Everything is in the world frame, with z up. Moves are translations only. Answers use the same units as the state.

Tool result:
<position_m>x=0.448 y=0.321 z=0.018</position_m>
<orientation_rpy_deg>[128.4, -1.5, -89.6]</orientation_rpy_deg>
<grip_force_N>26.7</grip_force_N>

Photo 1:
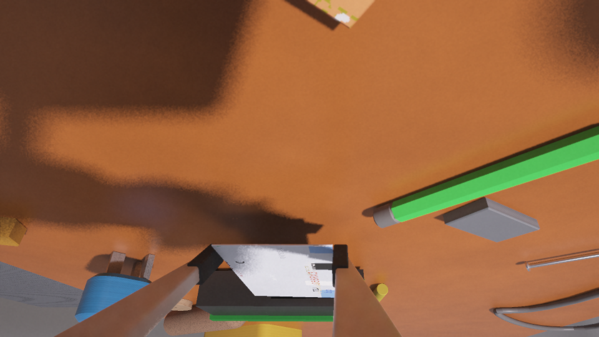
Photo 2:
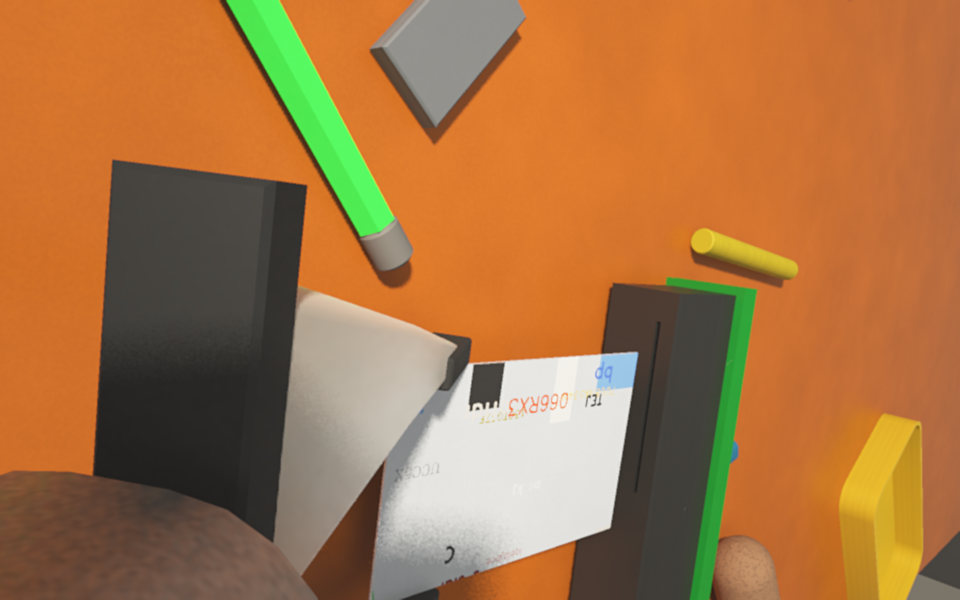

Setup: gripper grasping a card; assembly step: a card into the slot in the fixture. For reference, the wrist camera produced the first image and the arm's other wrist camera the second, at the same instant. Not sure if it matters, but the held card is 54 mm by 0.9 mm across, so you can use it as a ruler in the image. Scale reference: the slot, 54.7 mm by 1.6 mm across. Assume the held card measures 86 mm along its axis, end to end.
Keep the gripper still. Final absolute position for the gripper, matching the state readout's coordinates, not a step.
x=0.448 y=0.321 z=0.018

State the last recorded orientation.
[128.4, -1.5, -89.6]
